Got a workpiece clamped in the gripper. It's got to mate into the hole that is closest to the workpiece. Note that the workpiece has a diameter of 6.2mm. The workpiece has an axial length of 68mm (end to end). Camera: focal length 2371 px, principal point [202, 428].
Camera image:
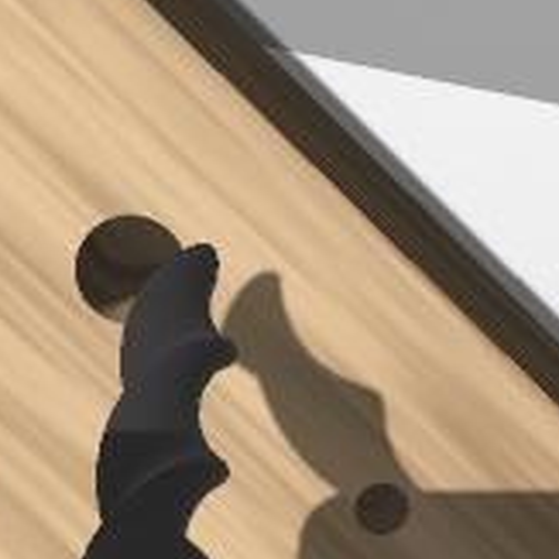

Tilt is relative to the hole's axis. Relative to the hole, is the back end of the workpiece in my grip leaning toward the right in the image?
No

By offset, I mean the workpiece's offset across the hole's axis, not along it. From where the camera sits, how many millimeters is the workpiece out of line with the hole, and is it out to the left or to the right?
3.5 mm, to the right

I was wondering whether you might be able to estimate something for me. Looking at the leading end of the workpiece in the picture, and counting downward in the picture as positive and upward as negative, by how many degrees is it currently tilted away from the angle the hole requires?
-7°

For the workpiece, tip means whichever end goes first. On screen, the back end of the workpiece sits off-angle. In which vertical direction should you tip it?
Up
